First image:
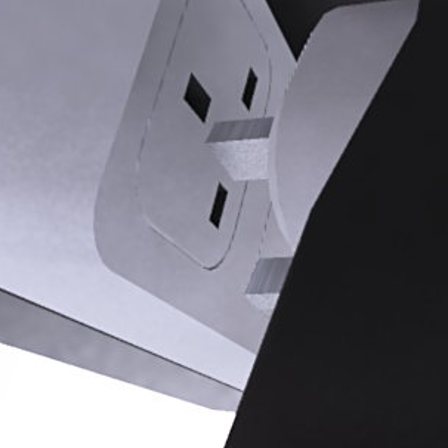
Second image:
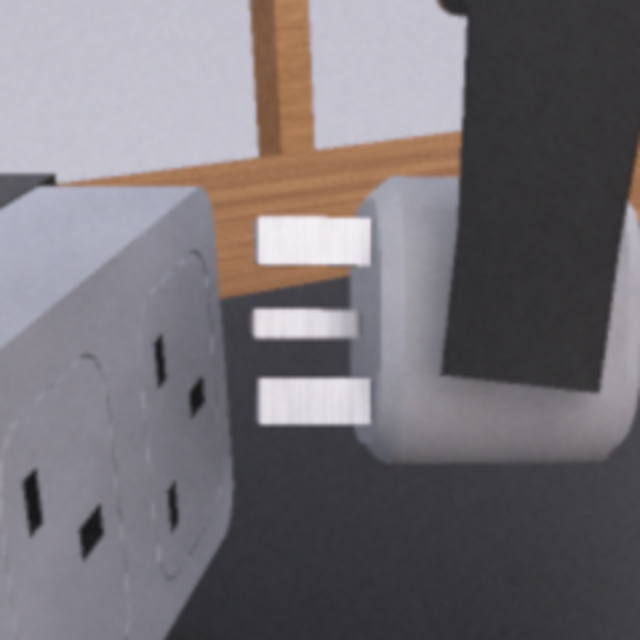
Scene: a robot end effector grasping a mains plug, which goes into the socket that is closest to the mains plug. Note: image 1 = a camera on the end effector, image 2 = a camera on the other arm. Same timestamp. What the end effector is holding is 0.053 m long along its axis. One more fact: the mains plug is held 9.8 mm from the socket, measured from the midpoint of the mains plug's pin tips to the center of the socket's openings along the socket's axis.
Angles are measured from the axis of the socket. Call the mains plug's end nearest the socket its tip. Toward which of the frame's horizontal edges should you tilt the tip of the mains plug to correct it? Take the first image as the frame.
Toward the top edge

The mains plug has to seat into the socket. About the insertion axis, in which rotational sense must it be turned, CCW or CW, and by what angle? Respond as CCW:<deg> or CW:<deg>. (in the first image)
CCW:17

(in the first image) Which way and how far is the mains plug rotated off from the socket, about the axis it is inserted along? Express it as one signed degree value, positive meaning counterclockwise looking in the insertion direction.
-17°

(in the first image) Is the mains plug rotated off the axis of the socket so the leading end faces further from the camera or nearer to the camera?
further

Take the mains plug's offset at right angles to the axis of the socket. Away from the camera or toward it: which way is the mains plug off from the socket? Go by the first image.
toward
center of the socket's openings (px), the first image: [215, 121]
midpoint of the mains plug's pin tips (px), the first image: [248, 185]
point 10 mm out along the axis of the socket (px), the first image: [277, 127]
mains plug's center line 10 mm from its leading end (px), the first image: [309, 181]
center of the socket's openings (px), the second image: [184, 413]
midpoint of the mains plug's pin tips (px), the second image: [252, 322]
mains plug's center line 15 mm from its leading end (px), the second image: [354, 323]
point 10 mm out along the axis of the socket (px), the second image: [250, 415]
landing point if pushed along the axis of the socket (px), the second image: [187, 322]
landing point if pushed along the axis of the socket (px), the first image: [181, 179]
